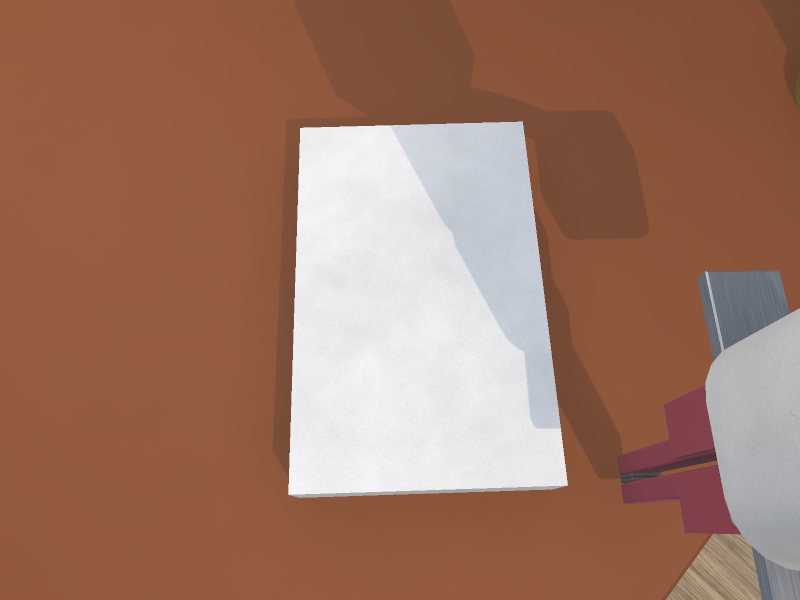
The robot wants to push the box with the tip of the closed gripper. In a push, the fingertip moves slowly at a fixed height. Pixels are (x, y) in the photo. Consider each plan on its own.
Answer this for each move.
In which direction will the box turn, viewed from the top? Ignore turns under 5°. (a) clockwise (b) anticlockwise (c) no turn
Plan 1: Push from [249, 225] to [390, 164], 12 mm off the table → a
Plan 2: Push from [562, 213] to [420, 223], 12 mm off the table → b
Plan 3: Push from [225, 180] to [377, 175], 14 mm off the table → a
